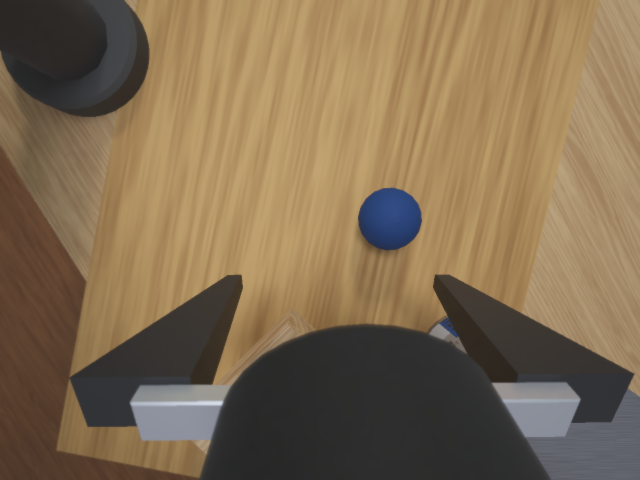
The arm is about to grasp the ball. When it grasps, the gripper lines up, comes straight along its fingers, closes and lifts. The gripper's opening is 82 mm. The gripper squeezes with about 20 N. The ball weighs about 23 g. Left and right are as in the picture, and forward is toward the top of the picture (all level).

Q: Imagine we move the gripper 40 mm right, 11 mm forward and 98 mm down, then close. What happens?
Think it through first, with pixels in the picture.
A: Open fingertips: (327, 241) and (440, 241)
Their height above the table: 6 mm
Way in: clear.
The fingers overlap it by 21 mm from their tips.
They meet a corner or a slope.
That's too steep for friction to hold.
Answer: It slips out as the fingers close.
